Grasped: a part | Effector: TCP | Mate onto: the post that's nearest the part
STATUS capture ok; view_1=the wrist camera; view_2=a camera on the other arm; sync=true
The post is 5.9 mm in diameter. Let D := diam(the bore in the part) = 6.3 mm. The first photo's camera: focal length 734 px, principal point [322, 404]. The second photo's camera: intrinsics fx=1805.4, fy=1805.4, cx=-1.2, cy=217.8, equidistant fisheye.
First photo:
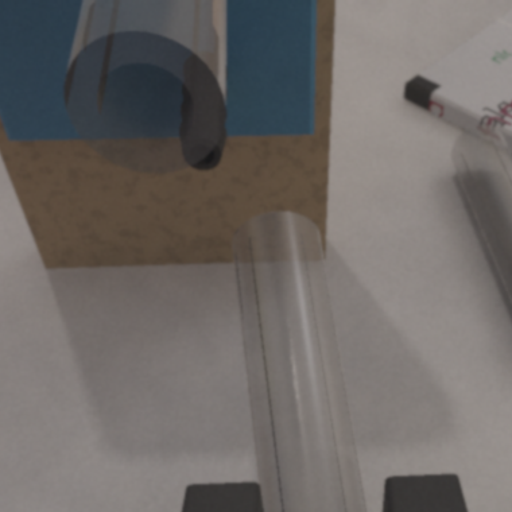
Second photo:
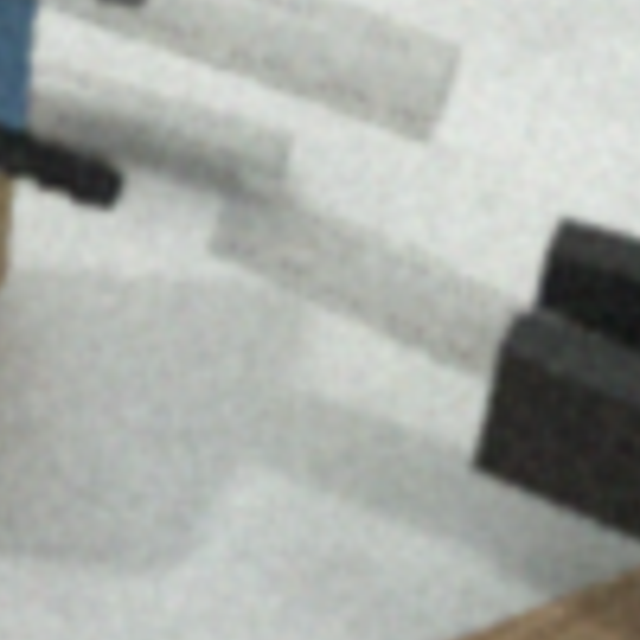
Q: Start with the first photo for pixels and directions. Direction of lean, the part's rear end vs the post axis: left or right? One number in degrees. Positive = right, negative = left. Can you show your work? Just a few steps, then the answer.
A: Leading end at [275, 238]
30 mm back along its center line: [309, 478]
If it were straight, that would be at [286, 459]
The difference has a component of 26.5 px right
At about 10.25 px/mm, that's 26.5 / 10.25 = 2.6 mm
Its rear end leans asin(2.6 / 30) = 5° that way, so its leading end points left
=> 5

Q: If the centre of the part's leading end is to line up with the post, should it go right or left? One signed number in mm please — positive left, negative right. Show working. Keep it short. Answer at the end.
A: Leading end at [275, 238], post at [202, 154]
Gap along the axis ≈ 10.2 mm
Pushed straight on, it lands at [273, 181]
Its miss has a component of 70.5 px right
Scale that way ≈ 8.21 px/mm
Offset = 70.5 / 8.21 = 8.6 mm
=> 8.6

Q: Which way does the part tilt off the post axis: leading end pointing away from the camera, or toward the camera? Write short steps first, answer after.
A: Leading end at [275, 238]
30 mm back along its center line: [309, 478]
If it were straight, that would be at [286, 459]
The difference has a component of 24.5 px away from the camera
At about 5.15 px/mm, that's 24.5 / 5.15 = 4.8 mm
Its rear end leans asin(4.8 / 30) = 9° that way, so its leading end points toward the camera
=> toward

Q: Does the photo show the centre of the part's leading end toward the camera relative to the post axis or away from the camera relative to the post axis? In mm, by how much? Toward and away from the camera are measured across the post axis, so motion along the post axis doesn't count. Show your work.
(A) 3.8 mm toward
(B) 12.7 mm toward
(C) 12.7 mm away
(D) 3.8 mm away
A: The first photo: leading end at [275, 238], post at [202, 154]
The second photo: leading end at [226, 210], post at [116, 192]
Let g be the gap along the axis, d the offset away from the first photo's camera, and s the offset to the right in the first photo
s ≈ 8.6 mm
In the first photo it looks 8.6 mm out along the axis: 0.6 g + 0.8 d - 0.06 s = 8.6
In the second photo it looks 12.2 mm out along the axis: 0.97 g + 0.16 d + 0.2 s = 12.2
Solving: g = 10.2 mm, d = 3.8 mm
=> D
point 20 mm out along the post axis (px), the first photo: [197, 275]
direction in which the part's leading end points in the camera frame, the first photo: [-0.14, -0.90, 0.42]
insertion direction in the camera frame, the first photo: [-0.07, -0.82, 0.57]
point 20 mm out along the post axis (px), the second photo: [286, 257]
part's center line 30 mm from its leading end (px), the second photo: [466, 323]
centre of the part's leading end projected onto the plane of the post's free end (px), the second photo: [143, 179]
